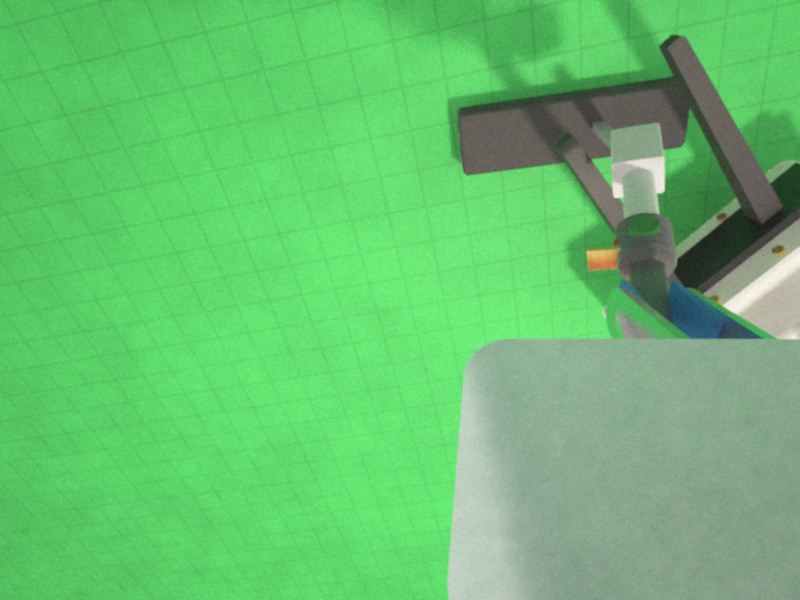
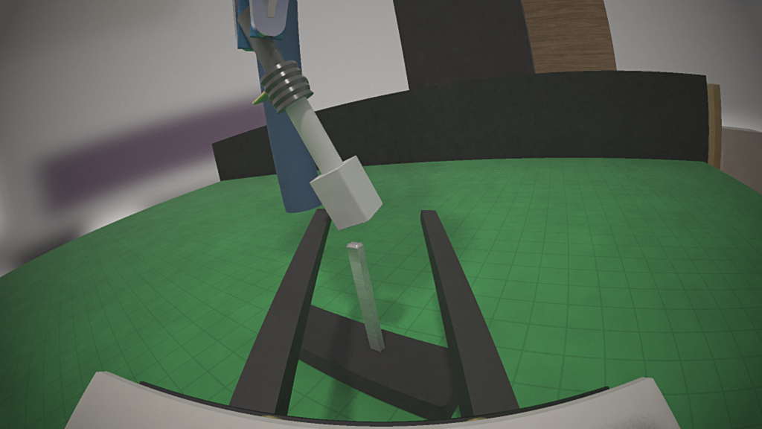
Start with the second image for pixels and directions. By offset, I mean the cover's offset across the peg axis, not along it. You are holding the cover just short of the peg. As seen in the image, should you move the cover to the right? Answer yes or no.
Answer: No

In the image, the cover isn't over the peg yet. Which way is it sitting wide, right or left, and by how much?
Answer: Right, 4.6 mm

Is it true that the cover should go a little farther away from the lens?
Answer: No

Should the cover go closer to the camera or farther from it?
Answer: Closer

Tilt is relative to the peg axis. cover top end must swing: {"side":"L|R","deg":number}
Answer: {"side":"R","deg":18.7}
